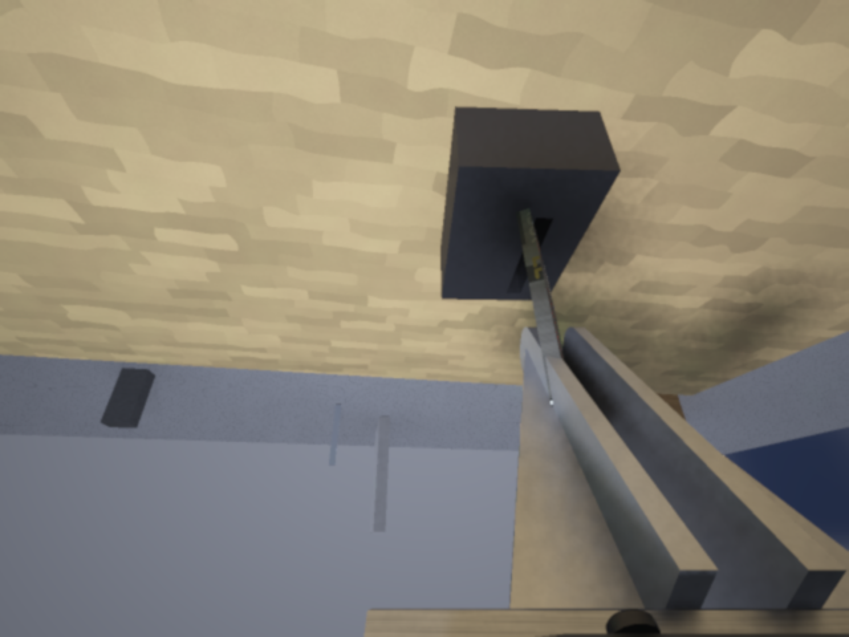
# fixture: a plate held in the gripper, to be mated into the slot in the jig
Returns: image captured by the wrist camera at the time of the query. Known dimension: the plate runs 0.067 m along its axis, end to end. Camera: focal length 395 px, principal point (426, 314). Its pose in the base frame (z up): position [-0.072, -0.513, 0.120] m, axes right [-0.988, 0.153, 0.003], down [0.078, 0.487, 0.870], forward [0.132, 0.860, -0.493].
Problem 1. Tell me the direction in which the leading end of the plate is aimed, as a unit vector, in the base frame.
[0.01, 0.05, -1.00]
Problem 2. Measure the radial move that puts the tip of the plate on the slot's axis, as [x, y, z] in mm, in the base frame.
[1.7, 8.7, 0.0]
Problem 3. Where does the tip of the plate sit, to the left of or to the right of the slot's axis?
right
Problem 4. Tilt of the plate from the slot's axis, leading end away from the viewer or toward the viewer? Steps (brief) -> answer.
If it were straight, the plate would be seen about 53° from end-on
It's seen about 51° from end-on
Its rear end leans 53 - 51 = 2° toward the viewer, so its leading end points away from the viewer
Answer: away
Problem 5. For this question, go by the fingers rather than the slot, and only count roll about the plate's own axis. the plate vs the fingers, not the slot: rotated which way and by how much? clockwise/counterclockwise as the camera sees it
counterclockwise, 23°
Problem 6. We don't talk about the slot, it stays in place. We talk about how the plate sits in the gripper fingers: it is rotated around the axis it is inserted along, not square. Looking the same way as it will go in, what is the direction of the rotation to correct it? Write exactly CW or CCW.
CW
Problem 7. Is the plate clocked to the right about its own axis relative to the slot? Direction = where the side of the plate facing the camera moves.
no
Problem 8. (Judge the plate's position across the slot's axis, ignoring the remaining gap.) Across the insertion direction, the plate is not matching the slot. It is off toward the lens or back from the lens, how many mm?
Toward the lens, 8.3 mm.
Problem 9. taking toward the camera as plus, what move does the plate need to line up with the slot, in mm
-8.3 mm
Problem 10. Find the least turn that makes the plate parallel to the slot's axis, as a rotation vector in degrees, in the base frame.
[-3, 1, 0]
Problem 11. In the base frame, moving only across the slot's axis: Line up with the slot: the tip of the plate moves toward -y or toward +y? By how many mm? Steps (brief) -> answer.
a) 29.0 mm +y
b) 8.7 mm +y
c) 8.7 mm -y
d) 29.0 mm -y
Move to the right ≈ -3.1 mm, along [-0.99, -0.17, 0.00]
Move away from the viewer ≈ 8.3 mm, along [-0.17, 0.99, 0.00]
y: -3.1 × -0.17 + 8.3 × 0.99 = 8.7 mm
Answer: b
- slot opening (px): (527, 260)
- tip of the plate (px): (534, 253)
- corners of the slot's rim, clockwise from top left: (535, 217), (553, 218), (520, 293), (506, 292)
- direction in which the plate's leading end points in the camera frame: [-0.01, -0.84, 0.54]
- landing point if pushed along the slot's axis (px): (533, 245)
